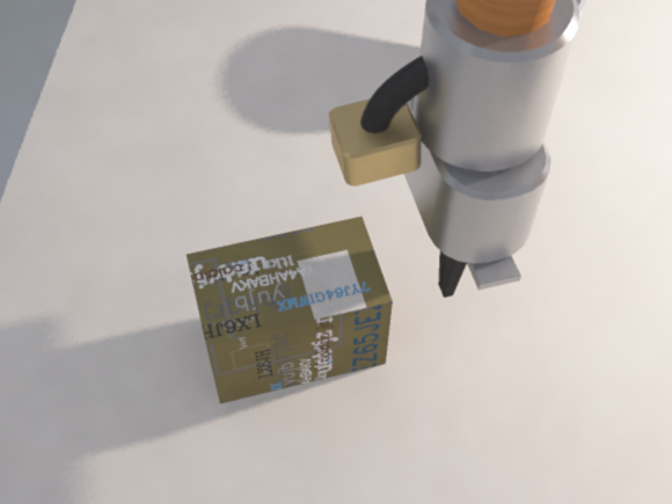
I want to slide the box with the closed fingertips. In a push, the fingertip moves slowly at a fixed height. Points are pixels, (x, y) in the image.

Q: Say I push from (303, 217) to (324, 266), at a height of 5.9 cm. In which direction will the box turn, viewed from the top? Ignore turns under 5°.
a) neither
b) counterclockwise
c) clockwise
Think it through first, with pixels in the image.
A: In the image, it goes mostly down.
The center of mass is at (290, 311). Projected to the push's height, it's at (288, 293).
The push's line passes right of the center of mass.
Pushing down, right of the center of mass, turns it clockwise.
Answer: c
